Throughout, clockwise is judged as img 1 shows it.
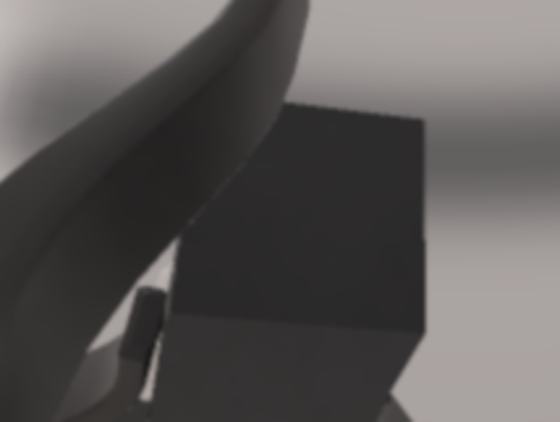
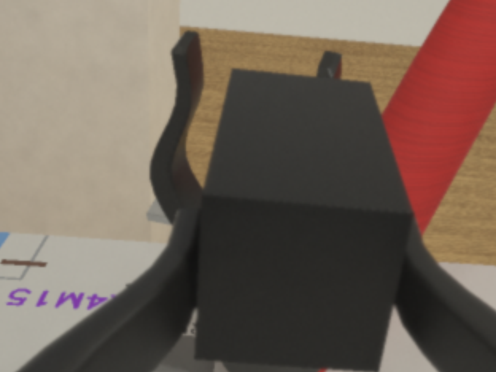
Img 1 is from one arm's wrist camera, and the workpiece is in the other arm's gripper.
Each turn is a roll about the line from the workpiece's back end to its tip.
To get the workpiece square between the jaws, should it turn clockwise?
yes
